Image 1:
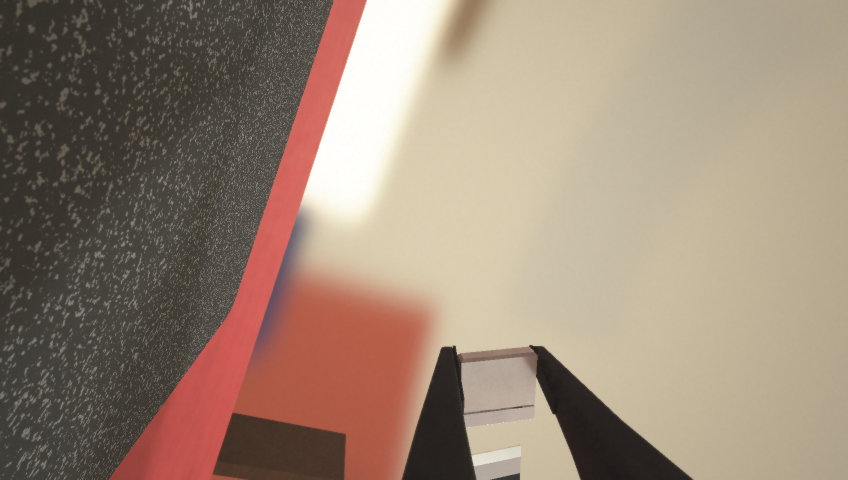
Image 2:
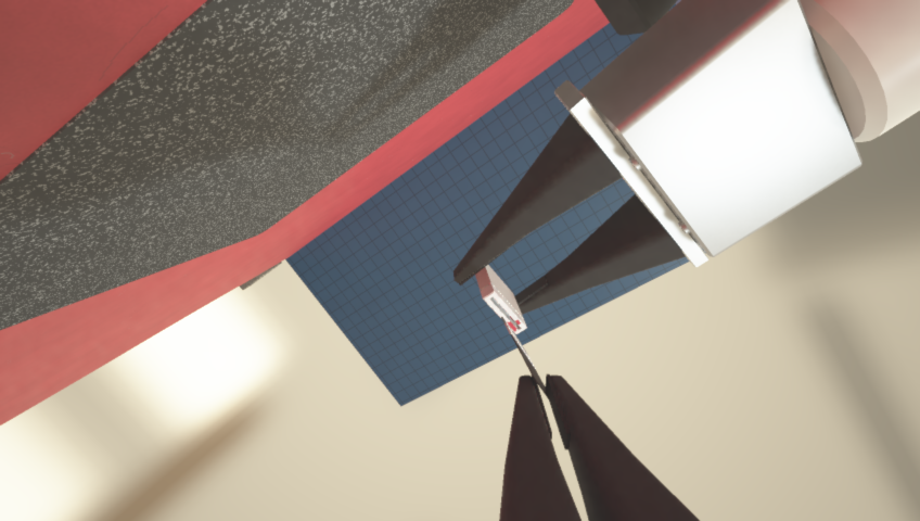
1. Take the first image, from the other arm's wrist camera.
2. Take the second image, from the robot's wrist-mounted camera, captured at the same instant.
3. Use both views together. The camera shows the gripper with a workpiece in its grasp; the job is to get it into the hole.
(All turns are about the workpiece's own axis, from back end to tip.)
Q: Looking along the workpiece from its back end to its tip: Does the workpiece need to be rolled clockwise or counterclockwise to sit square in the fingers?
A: clockwise
